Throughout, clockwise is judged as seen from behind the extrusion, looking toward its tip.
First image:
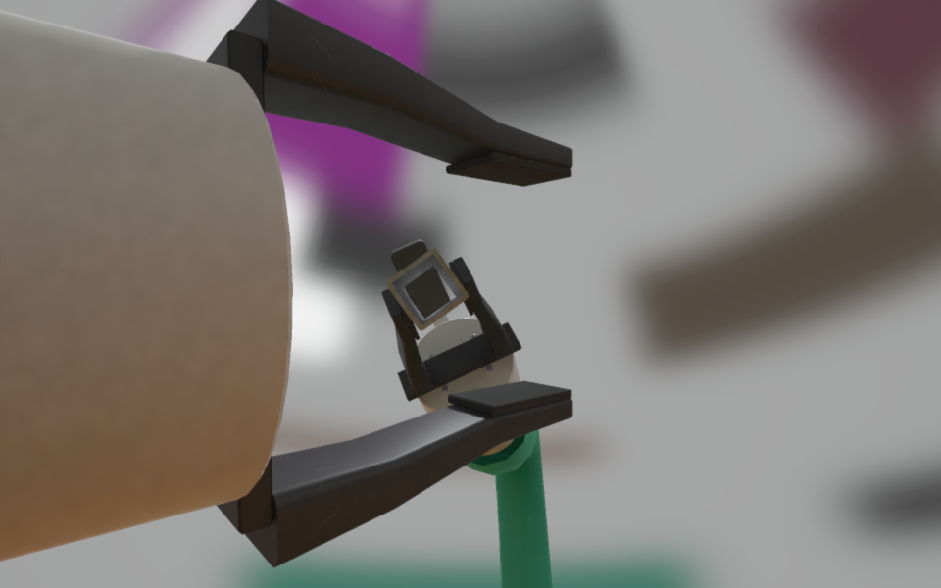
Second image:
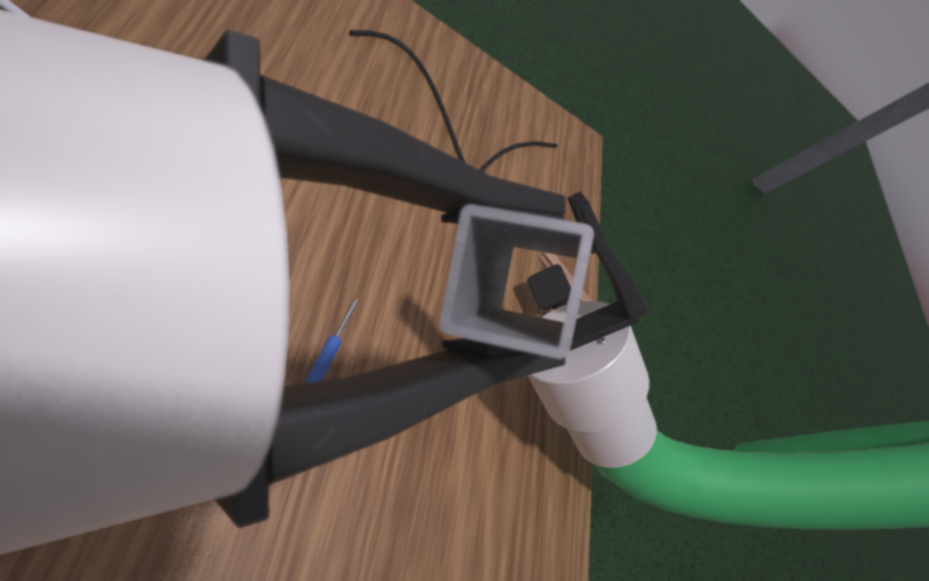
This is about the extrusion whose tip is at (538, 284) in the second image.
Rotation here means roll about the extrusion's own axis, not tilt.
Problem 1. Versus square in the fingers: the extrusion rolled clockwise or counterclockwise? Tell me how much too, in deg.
11 degrees clockwise
